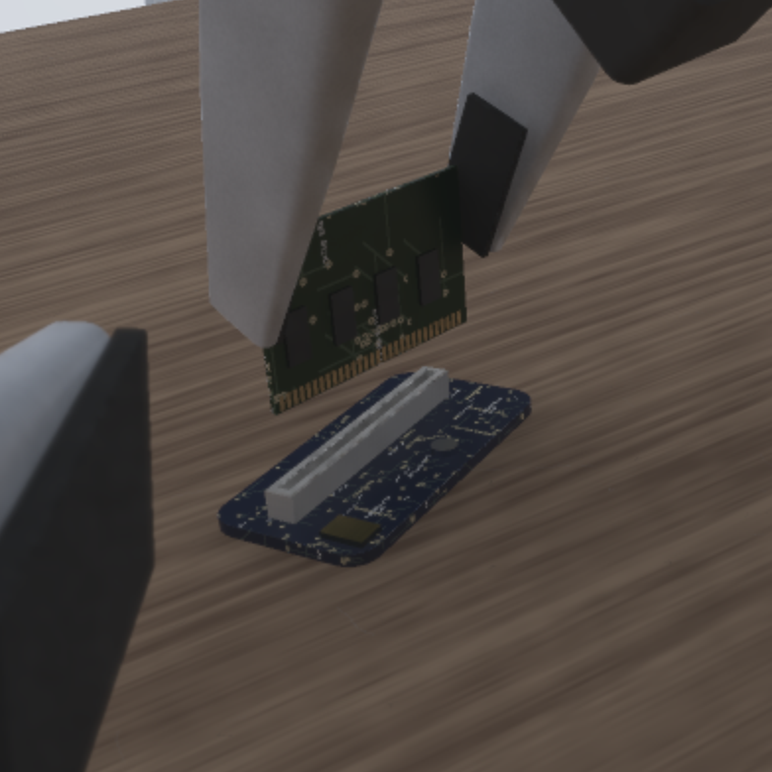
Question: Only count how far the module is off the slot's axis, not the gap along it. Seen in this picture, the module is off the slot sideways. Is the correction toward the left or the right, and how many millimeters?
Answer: Toward the left, 4 mm

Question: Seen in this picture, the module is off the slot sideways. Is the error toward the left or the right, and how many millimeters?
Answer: Toward the right, 4 mm

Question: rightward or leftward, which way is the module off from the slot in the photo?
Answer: rightward

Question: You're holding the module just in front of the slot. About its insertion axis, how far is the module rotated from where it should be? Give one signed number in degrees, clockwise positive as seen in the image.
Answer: +13°

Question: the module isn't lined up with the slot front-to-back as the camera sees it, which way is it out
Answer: back, away from the camera

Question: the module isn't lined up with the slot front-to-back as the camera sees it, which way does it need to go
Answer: forward, toward the camera
